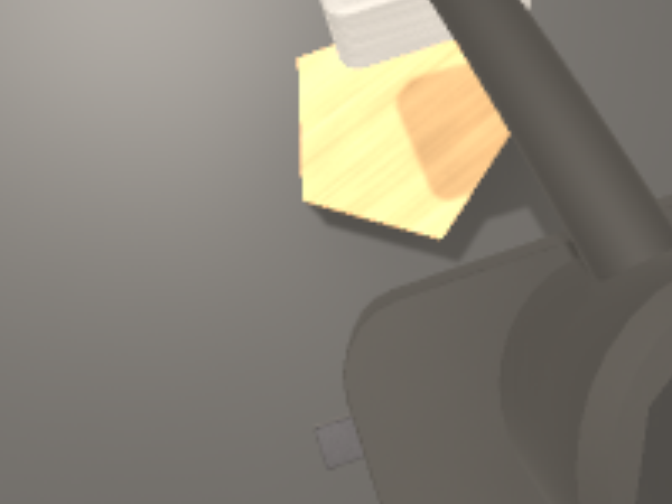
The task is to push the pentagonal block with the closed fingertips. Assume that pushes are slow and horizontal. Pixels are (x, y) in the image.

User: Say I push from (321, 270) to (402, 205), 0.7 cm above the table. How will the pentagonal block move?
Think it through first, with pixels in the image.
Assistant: In the image, it goes mostly right.
The center of mass is at (397, 128).
The push's line passes below the center of mass.
Pushing right, below the center of mass, turns it counterclockwise.
Answer: It slides, and turns counterclockwise by about 20° (seen from above).
